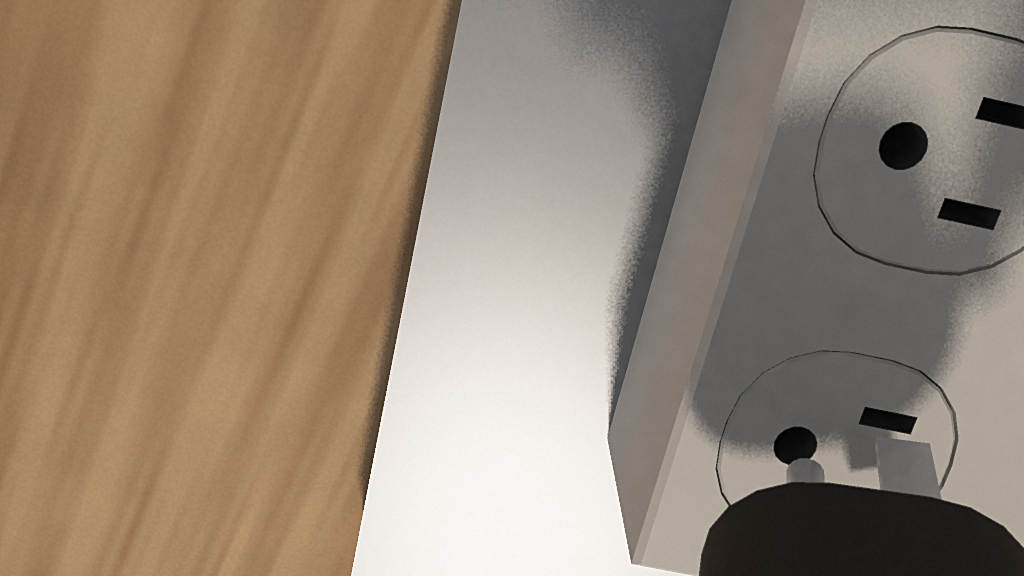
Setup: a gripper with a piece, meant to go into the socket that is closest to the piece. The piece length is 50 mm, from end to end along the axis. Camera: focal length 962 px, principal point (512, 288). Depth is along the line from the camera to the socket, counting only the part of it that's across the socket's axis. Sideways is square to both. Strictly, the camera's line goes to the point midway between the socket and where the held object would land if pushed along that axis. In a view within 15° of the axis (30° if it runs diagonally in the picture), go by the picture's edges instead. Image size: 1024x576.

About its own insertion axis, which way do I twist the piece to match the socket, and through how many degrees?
Clockwise, through 12 degrees.
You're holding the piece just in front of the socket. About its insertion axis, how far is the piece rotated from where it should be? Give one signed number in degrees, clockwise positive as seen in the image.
-12°
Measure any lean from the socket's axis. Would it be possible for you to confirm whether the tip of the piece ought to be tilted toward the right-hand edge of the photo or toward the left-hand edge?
It ought to be tilted toward the left-hand edge.
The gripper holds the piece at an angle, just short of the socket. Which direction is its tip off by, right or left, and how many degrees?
Right, 16 degrees
